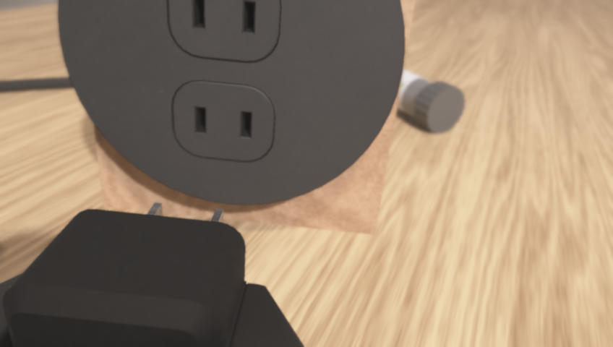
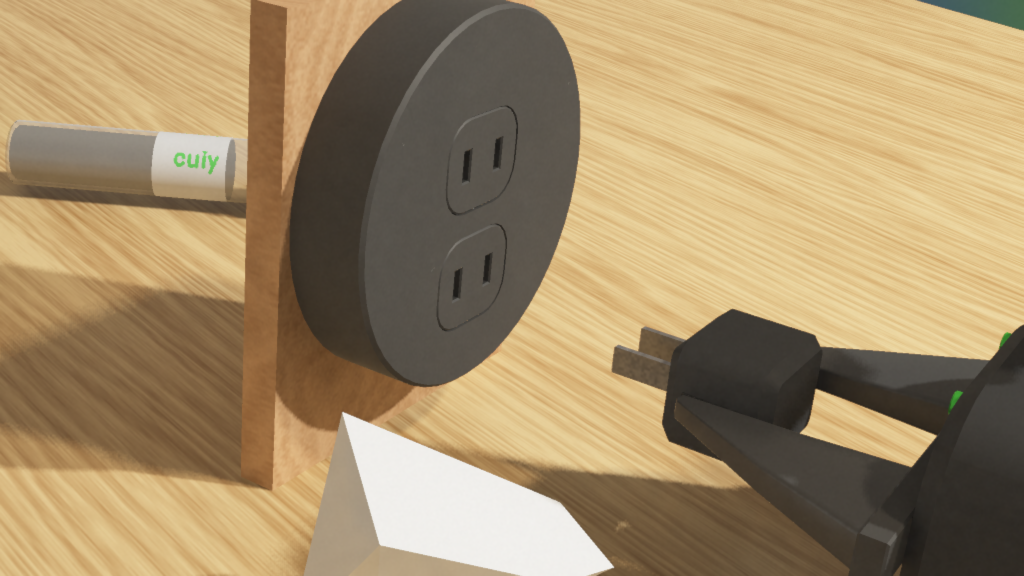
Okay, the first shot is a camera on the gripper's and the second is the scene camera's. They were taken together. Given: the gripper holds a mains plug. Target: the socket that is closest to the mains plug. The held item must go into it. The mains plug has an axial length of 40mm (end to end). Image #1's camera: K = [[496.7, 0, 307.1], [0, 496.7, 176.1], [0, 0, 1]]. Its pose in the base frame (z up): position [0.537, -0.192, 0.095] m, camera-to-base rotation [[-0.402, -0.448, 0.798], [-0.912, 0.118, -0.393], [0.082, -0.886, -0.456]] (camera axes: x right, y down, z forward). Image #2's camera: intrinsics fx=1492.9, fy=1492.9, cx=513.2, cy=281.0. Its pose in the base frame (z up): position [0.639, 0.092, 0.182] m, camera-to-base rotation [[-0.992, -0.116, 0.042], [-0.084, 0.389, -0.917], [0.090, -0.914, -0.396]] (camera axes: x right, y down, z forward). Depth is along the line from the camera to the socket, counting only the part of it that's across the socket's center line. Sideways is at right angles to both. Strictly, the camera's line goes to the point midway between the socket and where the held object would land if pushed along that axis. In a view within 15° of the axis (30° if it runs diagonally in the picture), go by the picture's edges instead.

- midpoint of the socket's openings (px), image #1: [223, 123]
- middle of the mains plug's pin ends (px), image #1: [189, 217]
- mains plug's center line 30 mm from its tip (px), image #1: [136, 319]
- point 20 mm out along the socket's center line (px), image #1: [205, 152]
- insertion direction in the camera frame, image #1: [0.06, -0.45, 0.89]
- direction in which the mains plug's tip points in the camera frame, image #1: [0.06, -0.45, 0.89]
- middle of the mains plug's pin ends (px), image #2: [627, 348]
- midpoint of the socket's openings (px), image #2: [472, 277]
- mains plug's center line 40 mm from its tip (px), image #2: [793, 405]
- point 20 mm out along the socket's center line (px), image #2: [545, 302]
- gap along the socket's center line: 40.8 mm
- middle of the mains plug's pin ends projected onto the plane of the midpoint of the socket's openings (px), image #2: [475, 296]
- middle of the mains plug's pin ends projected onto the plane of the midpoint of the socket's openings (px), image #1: [229, 141]
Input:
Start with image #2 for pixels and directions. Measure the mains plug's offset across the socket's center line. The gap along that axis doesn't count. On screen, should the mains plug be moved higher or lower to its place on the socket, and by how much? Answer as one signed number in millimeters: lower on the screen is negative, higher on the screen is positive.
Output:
+4.0 mm
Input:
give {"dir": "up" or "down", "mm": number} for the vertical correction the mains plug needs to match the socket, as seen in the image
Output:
{"dir": "up", "mm": 4.0}
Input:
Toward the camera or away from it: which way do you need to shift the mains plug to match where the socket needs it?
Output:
Toward
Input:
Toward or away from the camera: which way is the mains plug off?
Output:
Away from the camera
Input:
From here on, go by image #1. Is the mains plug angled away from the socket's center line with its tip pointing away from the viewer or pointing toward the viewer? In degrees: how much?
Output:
0 degrees
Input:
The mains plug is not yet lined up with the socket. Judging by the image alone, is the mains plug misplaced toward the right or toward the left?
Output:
Toward the right
